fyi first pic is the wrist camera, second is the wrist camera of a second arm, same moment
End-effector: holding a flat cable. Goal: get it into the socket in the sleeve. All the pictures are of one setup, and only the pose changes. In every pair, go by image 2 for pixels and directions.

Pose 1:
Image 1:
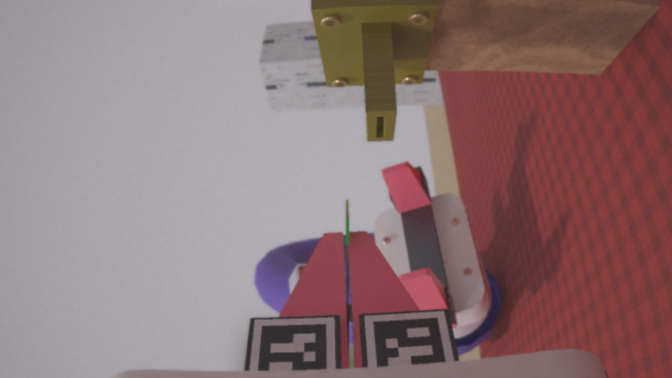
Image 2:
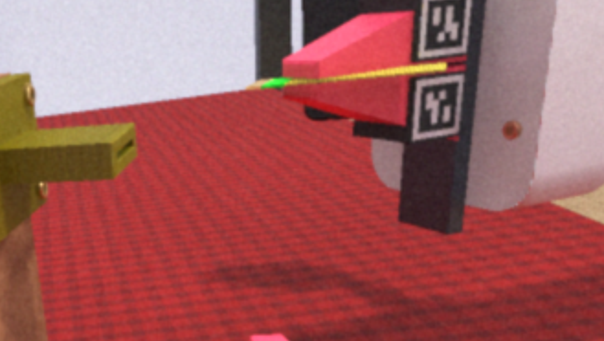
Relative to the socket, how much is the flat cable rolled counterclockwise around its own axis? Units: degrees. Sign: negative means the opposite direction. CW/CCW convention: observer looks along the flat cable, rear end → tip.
-3
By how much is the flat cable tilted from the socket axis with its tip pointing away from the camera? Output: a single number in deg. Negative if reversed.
+7
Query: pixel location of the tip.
(252, 85)

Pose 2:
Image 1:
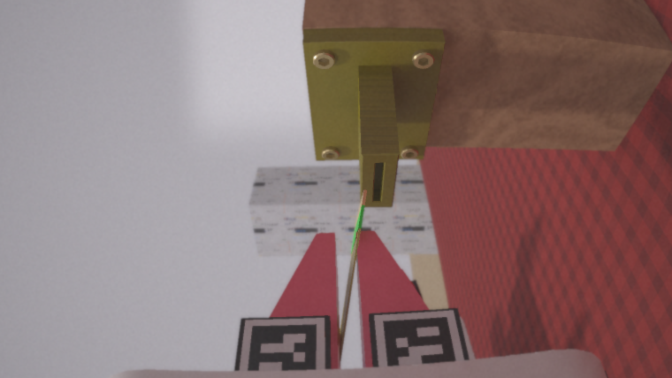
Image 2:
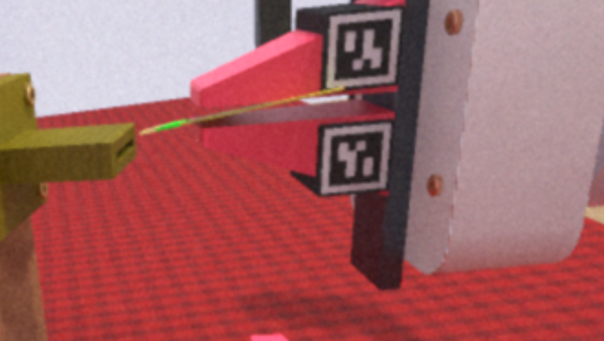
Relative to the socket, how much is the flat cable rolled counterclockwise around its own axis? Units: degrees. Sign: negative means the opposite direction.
-7
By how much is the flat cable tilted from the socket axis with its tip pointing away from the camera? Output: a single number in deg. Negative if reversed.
+5
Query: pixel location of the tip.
(149, 130)
